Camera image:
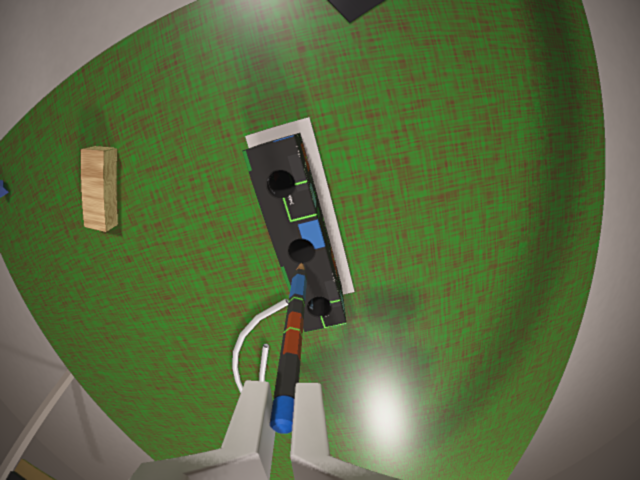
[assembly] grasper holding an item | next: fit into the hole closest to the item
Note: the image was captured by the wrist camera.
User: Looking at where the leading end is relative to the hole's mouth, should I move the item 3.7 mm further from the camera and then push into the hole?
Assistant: No. That move goes the wrong way. Shift the item 3.7 mm nearer to the camera. Then push it straight in.

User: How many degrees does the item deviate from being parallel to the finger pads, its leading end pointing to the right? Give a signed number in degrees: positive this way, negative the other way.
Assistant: 0.0

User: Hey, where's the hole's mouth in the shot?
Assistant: [301, 251]

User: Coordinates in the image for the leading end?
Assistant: [301, 262]

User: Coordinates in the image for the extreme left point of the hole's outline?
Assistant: [288, 249]

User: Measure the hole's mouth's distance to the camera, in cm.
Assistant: 16.7 cm

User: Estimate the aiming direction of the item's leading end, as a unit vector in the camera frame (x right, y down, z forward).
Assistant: [0.00, -0.38, 0.93]

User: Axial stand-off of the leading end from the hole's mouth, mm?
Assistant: 6.7 mm
